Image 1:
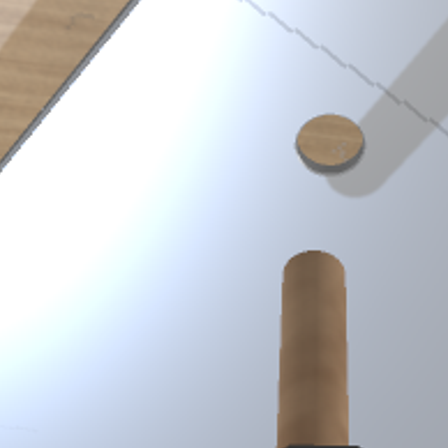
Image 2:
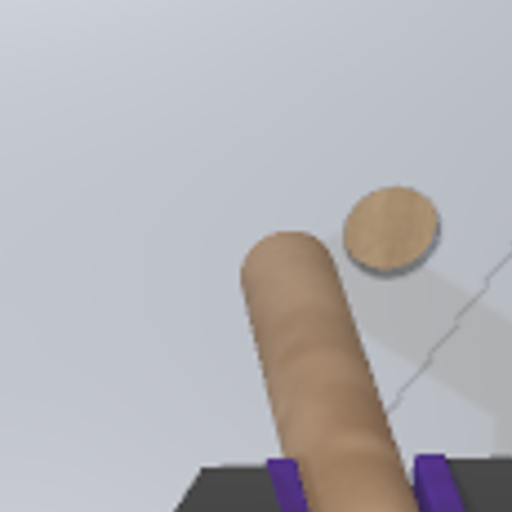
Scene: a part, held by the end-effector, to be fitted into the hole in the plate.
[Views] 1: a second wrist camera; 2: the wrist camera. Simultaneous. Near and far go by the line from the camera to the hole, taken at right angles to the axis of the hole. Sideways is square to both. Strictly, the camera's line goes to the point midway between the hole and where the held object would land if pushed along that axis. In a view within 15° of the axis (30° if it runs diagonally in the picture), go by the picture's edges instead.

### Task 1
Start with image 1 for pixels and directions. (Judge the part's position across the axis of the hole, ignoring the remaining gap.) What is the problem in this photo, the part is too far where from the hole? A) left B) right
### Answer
A
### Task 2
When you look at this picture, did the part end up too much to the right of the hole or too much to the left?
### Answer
left
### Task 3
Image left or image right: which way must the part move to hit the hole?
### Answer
Image right
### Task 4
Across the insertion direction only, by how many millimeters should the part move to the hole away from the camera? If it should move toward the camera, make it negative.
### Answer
-7.8 mm
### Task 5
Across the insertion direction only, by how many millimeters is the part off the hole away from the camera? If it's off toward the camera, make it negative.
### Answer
+7.8 mm
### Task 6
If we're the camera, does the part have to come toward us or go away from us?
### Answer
toward us
